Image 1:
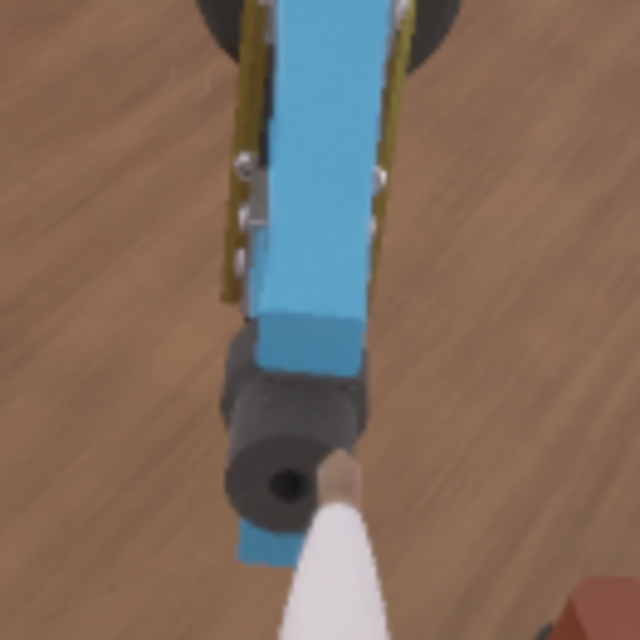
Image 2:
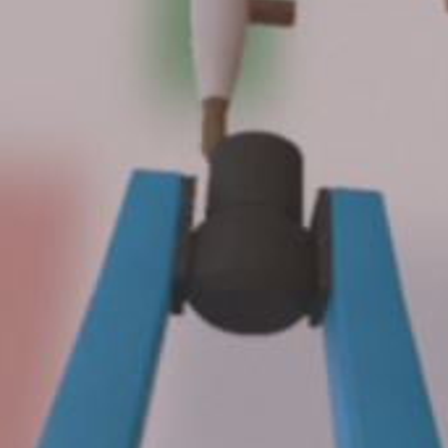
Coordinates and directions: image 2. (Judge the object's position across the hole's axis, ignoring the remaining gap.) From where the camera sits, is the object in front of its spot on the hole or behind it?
behind
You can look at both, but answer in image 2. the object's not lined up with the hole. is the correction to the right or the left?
to the right
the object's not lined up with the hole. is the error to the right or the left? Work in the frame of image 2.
to the left
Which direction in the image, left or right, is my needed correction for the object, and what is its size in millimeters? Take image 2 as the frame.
Right, 6.6 mm
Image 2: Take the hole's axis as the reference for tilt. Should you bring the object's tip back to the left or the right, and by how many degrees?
The left, 2°
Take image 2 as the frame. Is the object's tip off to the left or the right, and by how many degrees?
The right, 2°
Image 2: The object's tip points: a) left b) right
b
